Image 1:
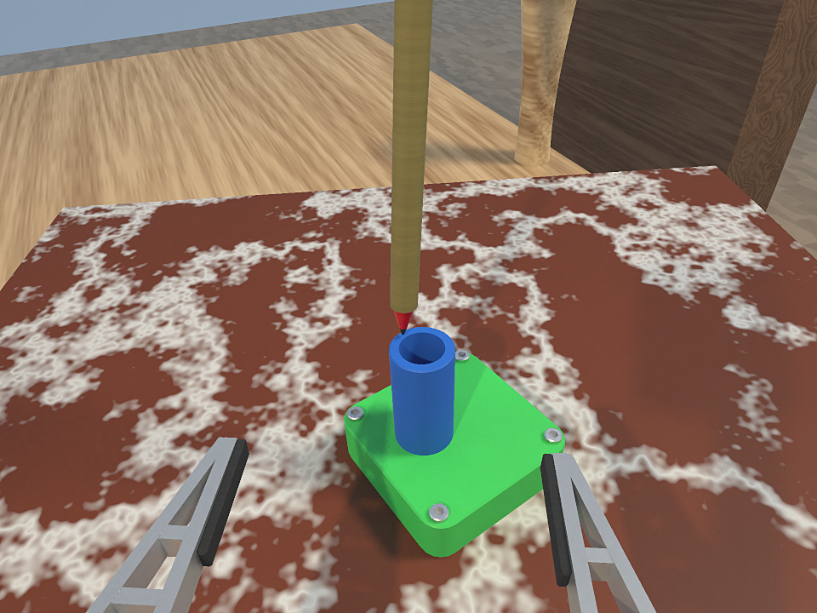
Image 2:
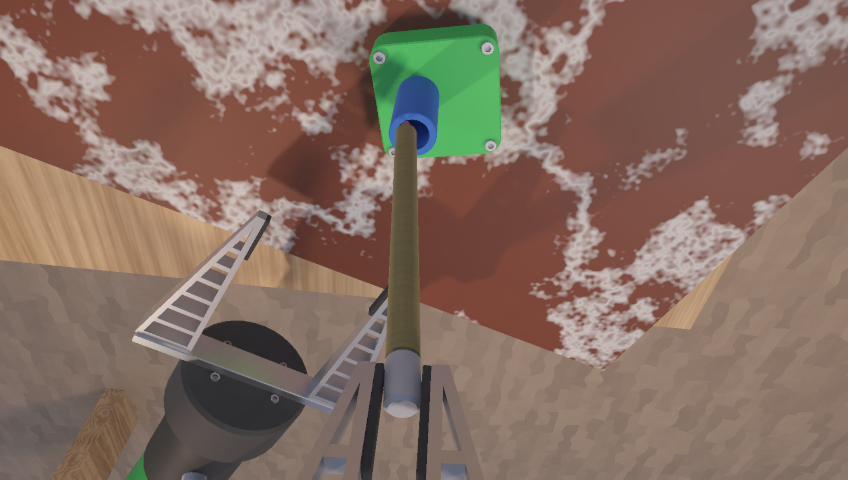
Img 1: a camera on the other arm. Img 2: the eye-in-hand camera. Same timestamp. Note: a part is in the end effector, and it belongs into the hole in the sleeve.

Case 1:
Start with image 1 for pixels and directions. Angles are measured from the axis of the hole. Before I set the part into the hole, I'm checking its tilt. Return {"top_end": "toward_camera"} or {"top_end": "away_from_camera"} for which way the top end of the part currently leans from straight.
{"top_end": "away_from_camera"}

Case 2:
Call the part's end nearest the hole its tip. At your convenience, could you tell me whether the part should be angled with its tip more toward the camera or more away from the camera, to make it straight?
Away

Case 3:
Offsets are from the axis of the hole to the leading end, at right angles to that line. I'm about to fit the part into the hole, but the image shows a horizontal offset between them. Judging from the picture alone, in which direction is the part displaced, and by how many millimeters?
Left, 6 mm.

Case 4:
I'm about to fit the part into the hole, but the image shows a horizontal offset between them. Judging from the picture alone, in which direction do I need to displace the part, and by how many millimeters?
Right, 6 mm.

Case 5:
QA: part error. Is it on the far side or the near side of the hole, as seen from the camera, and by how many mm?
Far side, 5 mm

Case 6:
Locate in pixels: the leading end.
(402, 334)

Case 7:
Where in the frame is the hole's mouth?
(422, 347)

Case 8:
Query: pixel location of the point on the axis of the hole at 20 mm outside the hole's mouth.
(420, 298)

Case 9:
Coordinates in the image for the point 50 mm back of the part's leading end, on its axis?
(407, 193)

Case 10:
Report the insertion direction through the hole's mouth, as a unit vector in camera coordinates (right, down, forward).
[0.03, 0.78, 0.63]

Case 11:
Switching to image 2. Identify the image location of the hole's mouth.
(412, 135)

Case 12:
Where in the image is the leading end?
(406, 120)

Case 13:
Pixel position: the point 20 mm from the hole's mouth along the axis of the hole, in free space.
(409, 158)

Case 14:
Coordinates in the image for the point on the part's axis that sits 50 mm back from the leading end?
(405, 184)

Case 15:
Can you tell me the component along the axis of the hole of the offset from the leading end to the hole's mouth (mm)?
1 mm

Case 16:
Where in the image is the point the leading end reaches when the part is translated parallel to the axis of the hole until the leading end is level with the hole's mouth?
(406, 119)

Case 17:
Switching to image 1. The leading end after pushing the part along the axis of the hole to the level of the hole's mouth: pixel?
(403, 337)
